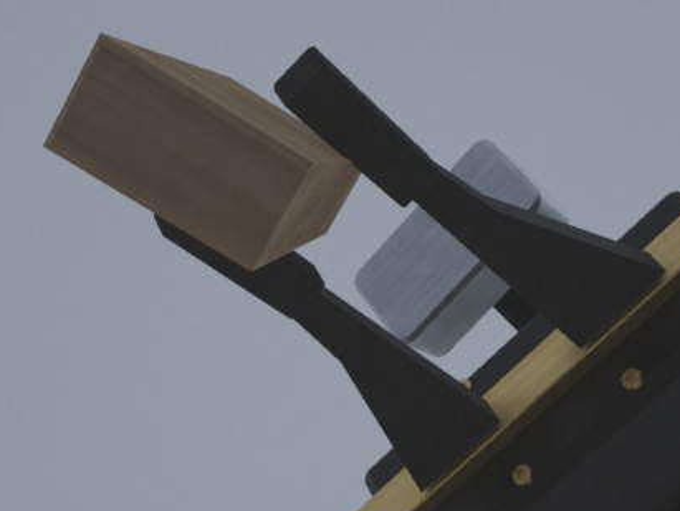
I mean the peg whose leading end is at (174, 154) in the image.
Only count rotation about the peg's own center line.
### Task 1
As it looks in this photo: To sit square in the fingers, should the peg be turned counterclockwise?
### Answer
No
